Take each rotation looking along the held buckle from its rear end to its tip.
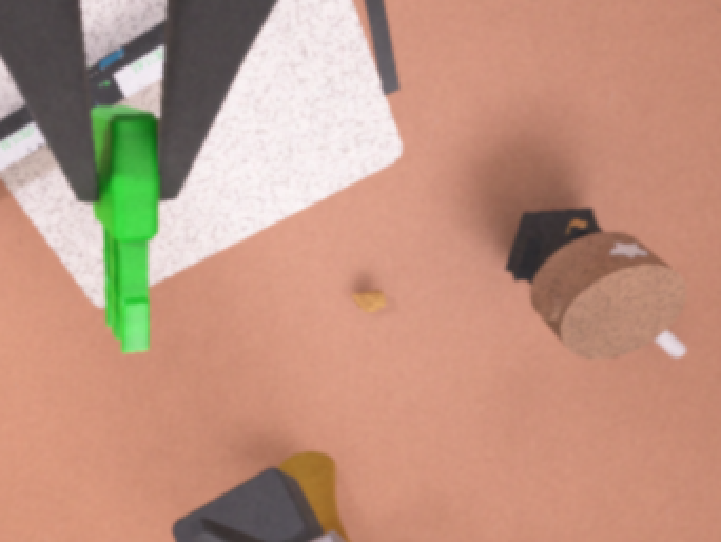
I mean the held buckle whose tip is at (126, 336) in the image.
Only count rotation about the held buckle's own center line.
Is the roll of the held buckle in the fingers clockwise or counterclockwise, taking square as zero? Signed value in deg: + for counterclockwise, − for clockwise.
13.2
